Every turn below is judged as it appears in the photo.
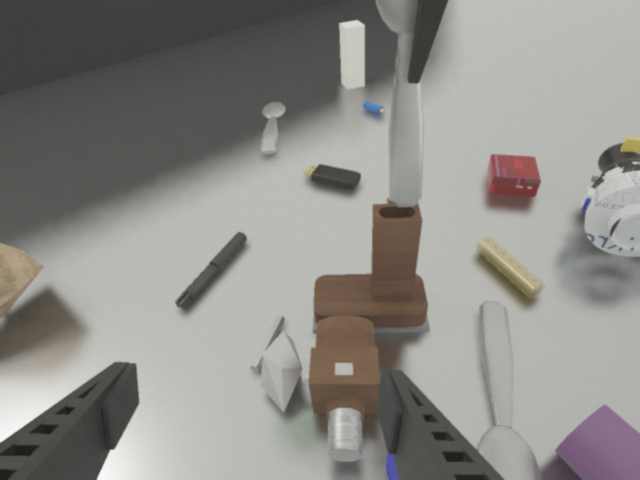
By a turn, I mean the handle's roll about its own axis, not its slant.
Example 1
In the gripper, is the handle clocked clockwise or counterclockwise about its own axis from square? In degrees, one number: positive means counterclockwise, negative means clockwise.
0
